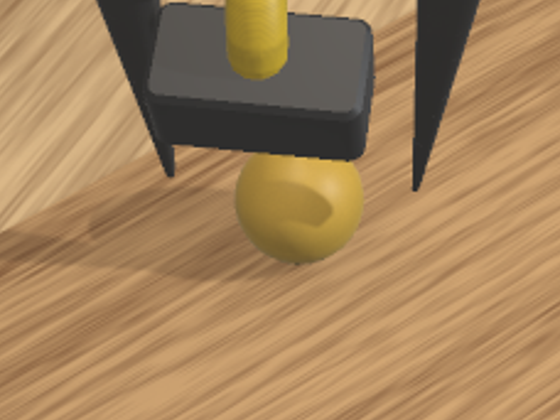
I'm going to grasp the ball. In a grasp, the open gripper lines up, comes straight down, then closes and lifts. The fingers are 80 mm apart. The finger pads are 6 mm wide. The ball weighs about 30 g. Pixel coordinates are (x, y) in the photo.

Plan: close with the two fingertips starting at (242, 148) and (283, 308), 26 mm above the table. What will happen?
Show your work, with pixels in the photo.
Way in: clear.
The fingers overlap it by 16 mm from their tips.
They only catch its edge, so the first finger pushes it aside.
Answer: A finger catches its edge, and pushes it aside.
